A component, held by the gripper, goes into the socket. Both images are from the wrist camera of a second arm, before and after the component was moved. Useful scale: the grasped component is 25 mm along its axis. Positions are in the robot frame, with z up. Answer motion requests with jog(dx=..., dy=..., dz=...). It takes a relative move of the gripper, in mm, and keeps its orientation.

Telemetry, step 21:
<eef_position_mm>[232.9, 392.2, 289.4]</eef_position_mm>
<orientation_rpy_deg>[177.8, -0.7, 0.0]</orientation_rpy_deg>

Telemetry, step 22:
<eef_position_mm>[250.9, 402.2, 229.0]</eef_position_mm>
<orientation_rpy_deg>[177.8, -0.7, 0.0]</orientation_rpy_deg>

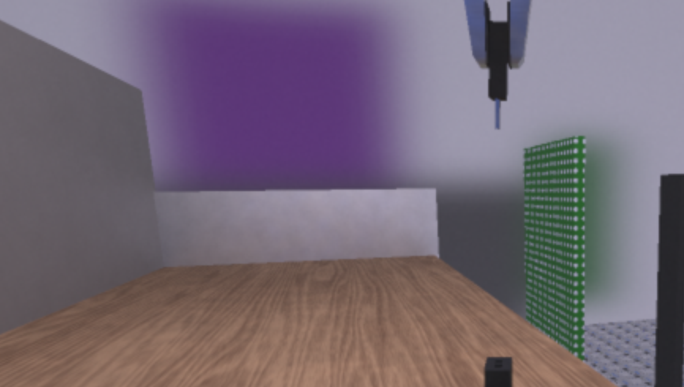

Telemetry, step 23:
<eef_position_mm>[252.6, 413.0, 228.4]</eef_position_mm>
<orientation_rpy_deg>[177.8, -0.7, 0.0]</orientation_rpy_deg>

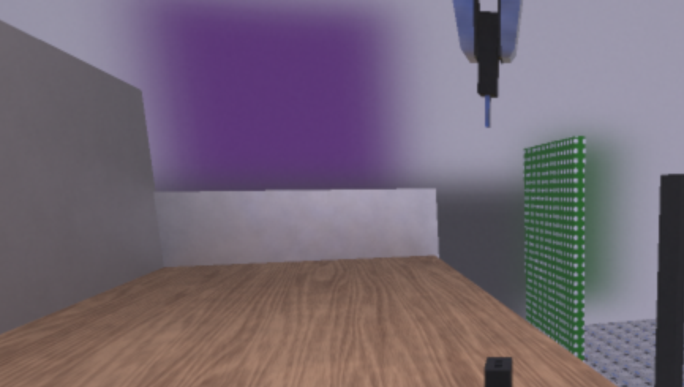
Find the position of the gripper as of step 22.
[250.9, 402.2, 229.0]
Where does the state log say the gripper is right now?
[252.6, 413.0, 228.4]
